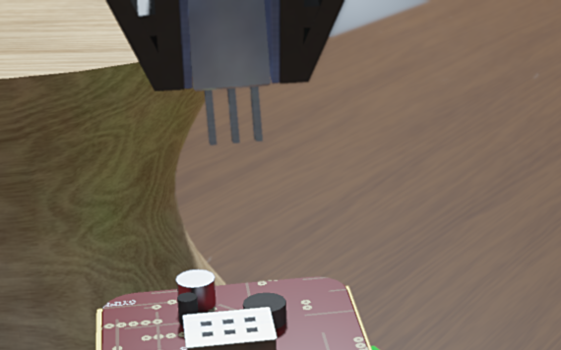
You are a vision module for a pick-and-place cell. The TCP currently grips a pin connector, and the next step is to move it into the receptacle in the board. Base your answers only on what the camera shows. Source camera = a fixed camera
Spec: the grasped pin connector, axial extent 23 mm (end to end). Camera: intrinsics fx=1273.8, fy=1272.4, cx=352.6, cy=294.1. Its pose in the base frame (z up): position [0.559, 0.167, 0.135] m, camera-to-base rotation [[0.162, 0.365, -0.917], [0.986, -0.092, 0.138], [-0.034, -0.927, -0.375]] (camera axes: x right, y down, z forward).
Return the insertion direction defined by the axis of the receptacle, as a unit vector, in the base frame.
[-0.09, 0.00, -1.00]
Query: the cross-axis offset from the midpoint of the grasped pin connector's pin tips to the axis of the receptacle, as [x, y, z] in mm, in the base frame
[7.4, -3.4, -0.7]
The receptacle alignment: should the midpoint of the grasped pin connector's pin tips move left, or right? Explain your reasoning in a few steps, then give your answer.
Tip at (235, 142), receptacle at (229, 326)
Gap along the axis ≈ 28.1 mm
Pushed straight in, it lands at (246, 303)
Its miss has a component of 18.7 px right
Scale that way ≈ 6.23 px/mm
Offset = 18.7 / 6.23 = 3.0 mm
Final answer: left
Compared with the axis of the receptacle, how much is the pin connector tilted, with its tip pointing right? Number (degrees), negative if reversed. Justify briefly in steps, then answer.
Tip at (235, 142)
20 mm back along its center line: (224, 9)
If it were straight, that would be at (227, 13)
The difference has a component of 2.6 px left
At about 6.76 px/mm, that's 2.6 / 6.76 = 0.4 mm
Its rear end leans asin(0.4 / 20) = 1° that way, so its tip points right
Final answer: 1
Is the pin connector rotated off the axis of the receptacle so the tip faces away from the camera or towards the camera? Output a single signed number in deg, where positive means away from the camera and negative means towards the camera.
-15
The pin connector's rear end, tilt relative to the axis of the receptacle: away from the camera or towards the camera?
away
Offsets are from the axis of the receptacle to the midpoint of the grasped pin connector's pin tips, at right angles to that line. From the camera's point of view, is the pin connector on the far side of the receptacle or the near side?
The far side
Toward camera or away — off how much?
7.6 mm away from the camera.
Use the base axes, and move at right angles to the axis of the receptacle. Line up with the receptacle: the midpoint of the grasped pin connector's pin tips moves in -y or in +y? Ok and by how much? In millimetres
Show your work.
Move right ≈ -3.0 mm, along [0.05, 1.00, -0.01]
Move away from the camera ≈ -7.6 mm, along [-0.99, 0.05, 0.09]
y: -3.0 × 1.0 + -7.6 × 0.05 = -3.4 mm
Final answer: 3.4 mm -y
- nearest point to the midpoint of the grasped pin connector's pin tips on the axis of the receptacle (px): (217, 161)
